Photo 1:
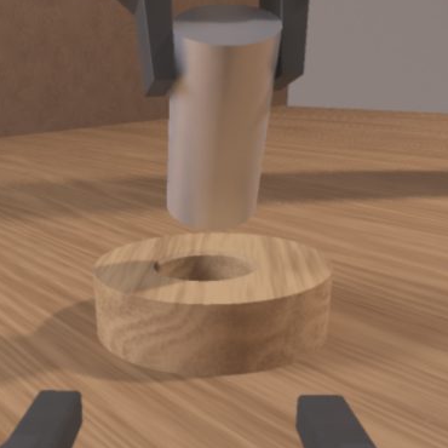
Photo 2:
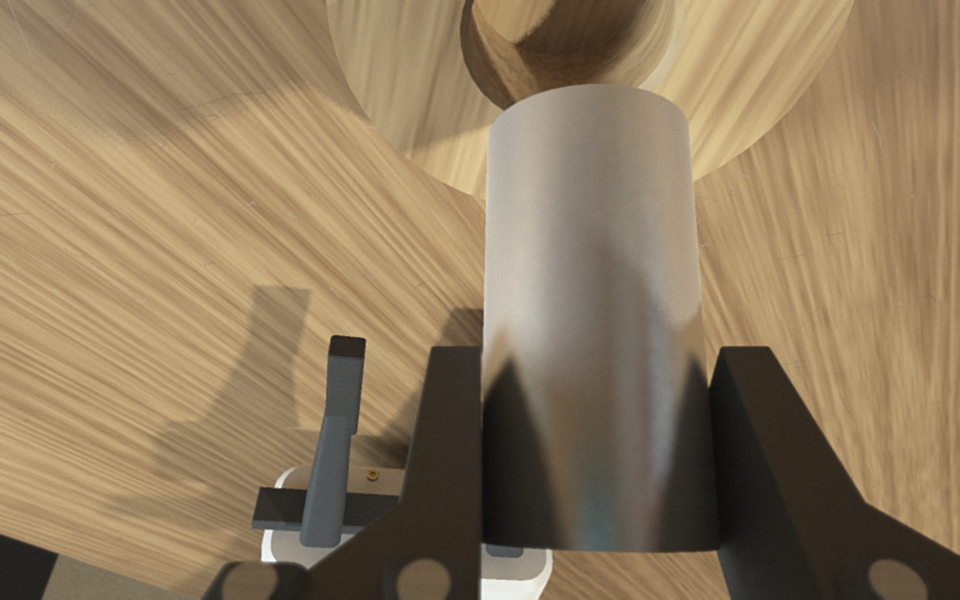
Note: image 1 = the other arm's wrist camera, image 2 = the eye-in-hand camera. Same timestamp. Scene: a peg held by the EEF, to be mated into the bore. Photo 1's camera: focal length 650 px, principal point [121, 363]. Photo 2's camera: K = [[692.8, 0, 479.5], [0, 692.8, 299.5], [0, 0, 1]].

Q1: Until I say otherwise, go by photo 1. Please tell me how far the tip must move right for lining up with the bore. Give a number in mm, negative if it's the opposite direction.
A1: -2

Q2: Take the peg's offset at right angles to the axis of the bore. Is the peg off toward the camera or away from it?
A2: toward

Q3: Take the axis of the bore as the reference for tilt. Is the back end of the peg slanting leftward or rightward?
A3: It slants rightward.

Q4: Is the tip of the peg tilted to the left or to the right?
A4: The tip is tilted to the left.

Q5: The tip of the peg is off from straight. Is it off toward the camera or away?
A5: away

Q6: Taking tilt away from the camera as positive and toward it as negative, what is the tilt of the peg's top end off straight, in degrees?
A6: -21°
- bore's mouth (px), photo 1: [205, 264]
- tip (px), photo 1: [210, 203]
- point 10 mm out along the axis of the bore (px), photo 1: [205, 238]
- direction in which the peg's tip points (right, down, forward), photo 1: [0.03, 0.68, 0.73]
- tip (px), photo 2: [586, 141]
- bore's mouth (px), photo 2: [572, 35]
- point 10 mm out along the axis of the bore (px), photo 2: [576, 69]
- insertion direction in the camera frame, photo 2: [0.01, -0.78, 0.62]
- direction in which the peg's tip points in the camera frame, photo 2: [0.02, -0.96, 0.28]
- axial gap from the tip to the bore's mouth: 23 mm
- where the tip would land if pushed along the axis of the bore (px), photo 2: [574, 57]
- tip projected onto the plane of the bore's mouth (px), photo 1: [210, 267]

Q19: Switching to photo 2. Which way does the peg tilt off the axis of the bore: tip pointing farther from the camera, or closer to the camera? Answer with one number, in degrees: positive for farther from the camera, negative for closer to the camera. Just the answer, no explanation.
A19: -21

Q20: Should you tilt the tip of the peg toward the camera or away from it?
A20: away
